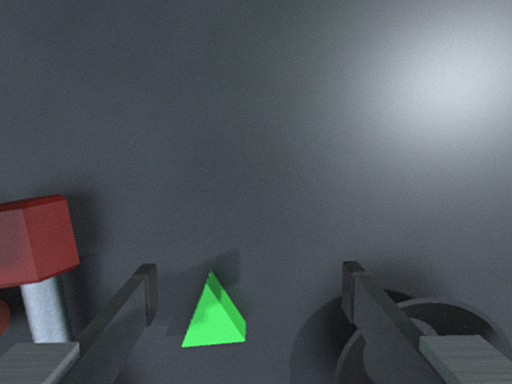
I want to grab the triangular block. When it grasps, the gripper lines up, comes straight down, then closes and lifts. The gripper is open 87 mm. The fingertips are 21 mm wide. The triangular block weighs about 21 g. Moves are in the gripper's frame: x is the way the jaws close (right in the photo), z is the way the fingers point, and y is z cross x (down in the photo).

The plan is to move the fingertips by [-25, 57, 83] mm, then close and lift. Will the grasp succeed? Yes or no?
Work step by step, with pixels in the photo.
Open fingertips: [156, 318] and [276, 316]
Their height above the table: 7 mm
Way in: clear.
The fingers overlap it by 18 mm from their tips.
Width at the pads: 41 mm
Once gripped, the pads press on it about 10° from head-on.
Weight: about 21 g
Center of mass: [213, 315], 7 mm horizontally from the middle of where it's gripped
The pads can hold that.
Answer: Yes
